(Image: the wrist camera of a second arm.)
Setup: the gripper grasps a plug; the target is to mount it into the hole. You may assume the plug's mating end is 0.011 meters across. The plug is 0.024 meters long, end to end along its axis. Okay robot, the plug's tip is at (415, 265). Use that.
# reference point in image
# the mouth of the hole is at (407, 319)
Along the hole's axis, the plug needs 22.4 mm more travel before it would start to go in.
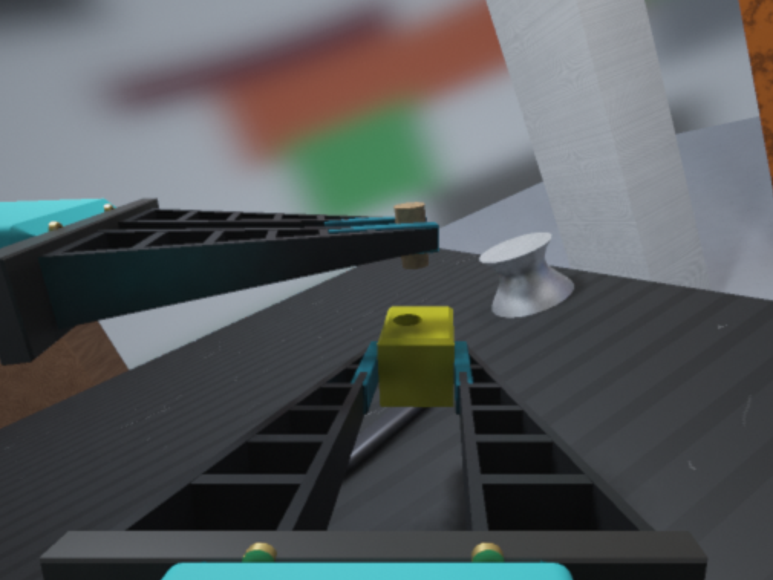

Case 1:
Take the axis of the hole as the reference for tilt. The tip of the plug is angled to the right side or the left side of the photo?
It is angled to the right side.

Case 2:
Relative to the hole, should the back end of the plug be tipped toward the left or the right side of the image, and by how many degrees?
Toward the right side, 4.7 degrees

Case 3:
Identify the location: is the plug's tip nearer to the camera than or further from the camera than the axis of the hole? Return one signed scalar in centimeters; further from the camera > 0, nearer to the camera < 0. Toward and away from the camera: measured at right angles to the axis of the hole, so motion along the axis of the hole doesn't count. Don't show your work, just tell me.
0.12
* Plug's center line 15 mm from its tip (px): (411, 227)
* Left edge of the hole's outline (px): (392, 320)
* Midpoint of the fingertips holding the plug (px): (431, 232)
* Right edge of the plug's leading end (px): (428, 263)
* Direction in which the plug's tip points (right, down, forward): [0.08, 0.95, 0.31]
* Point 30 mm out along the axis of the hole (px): (405, 247)
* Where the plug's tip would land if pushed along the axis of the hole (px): (416, 318)
